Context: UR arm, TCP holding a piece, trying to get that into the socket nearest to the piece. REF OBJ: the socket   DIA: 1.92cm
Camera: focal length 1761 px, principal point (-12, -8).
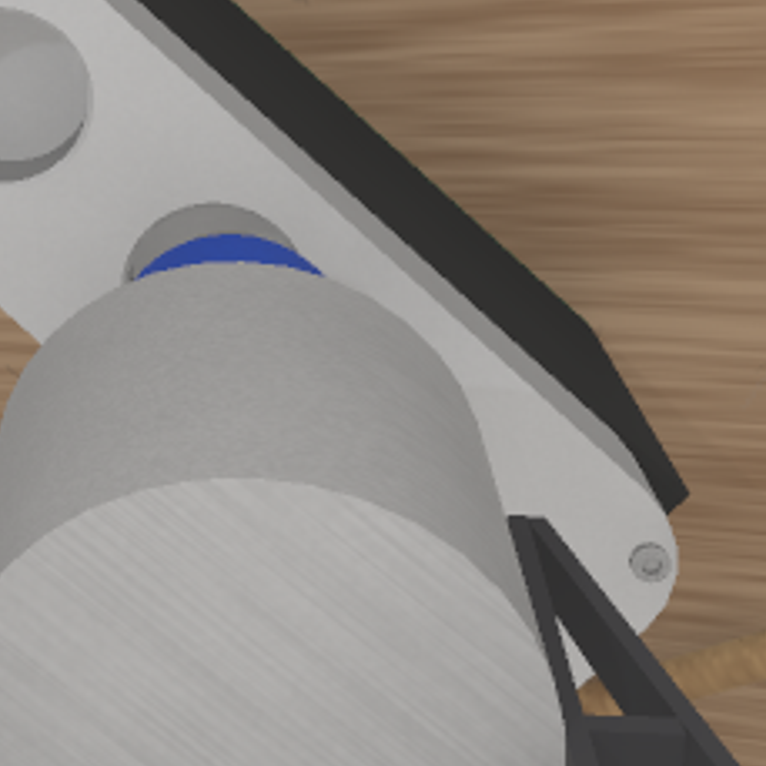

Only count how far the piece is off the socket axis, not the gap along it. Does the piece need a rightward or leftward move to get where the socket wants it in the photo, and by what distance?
Leftward, 1.7 mm
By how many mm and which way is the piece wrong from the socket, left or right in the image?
1.7 mm right
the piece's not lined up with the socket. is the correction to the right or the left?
to the left
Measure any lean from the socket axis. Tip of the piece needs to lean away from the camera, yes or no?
Yes
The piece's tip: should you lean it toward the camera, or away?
away
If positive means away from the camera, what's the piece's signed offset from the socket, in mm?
+0.7 mm
